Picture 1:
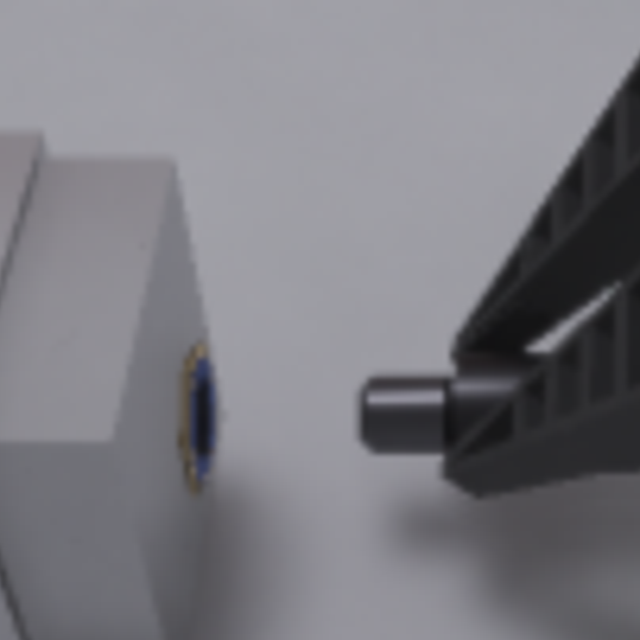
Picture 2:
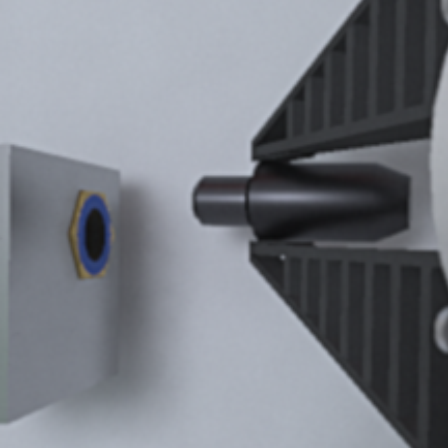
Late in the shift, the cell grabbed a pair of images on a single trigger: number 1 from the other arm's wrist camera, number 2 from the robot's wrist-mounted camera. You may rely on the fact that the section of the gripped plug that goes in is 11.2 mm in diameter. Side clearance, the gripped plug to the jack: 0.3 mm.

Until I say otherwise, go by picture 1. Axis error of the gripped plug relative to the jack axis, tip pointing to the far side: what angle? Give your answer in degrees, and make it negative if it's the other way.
3

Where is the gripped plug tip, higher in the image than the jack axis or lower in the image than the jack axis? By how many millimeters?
Higher, 0.6 mm

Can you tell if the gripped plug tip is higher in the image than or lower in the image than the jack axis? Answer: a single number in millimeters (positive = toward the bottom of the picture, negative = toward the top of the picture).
-0.6

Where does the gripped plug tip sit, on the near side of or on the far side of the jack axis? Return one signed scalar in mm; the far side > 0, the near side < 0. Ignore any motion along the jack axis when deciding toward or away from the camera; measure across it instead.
10.8

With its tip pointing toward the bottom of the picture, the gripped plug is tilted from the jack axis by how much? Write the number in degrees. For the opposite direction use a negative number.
1
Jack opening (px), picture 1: (203, 418)
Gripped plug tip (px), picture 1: (360, 416)
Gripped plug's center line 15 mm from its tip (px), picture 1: (466, 414)
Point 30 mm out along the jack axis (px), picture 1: (422, 420)
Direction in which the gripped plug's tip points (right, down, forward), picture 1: [-0.99, 0.02, 0.12]
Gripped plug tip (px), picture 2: (197, 201)
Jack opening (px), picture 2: (95, 234)
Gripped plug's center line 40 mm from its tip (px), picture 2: (381, 202)
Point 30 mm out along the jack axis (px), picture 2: (231, 235)
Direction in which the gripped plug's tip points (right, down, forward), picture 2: [-0.97, -0.02, 0.23]
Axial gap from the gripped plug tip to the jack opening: 20.4 mm
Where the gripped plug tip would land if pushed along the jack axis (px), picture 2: (109, 201)
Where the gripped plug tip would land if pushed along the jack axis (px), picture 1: (217, 414)

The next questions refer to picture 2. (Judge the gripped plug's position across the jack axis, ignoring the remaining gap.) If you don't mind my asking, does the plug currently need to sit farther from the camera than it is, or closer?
closer

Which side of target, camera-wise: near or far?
Far.

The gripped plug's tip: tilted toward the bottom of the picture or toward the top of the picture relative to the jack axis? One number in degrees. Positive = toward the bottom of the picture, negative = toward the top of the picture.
-1
